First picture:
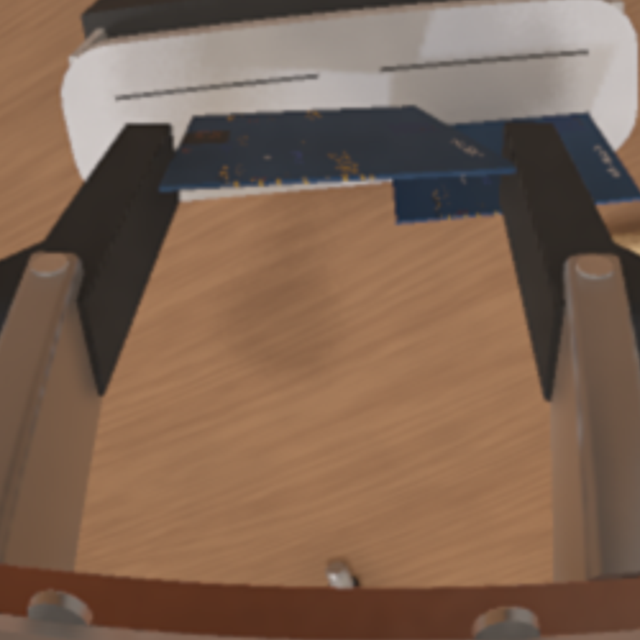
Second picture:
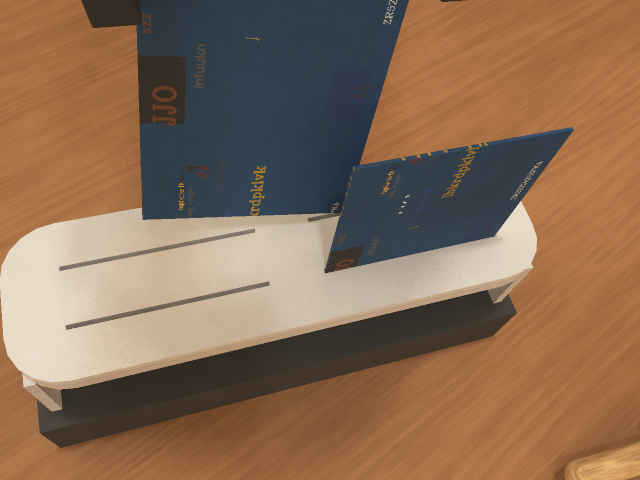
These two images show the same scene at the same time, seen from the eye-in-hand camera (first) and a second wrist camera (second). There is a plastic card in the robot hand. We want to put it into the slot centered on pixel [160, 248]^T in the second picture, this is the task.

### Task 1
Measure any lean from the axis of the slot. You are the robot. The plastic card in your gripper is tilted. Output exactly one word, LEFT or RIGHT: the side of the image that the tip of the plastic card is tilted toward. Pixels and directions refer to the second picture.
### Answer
LEFT
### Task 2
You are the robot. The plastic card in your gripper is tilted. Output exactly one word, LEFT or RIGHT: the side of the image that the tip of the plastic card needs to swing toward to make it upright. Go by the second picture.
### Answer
RIGHT
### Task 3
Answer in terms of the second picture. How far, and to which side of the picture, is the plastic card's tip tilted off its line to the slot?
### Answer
7.0° to the left
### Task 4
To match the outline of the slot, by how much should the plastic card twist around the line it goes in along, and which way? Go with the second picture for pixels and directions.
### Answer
Anticlockwise, 5.1°.
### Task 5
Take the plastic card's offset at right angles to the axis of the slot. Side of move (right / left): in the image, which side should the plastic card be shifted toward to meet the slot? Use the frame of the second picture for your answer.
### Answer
Left
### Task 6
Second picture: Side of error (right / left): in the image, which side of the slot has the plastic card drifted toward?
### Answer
Right
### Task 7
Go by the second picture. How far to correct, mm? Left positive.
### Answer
24.3 mm
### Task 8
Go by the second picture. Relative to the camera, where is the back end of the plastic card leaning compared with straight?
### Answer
Away from the camera
